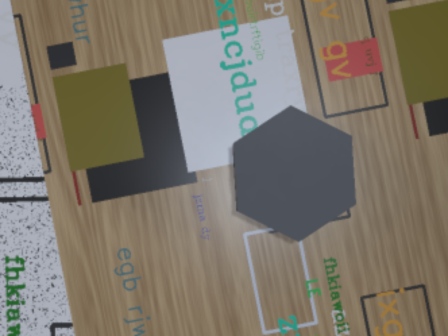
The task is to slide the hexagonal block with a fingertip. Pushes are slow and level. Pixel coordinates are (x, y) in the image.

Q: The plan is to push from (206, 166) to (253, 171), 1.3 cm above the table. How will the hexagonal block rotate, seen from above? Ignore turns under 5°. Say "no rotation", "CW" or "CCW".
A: no rotation
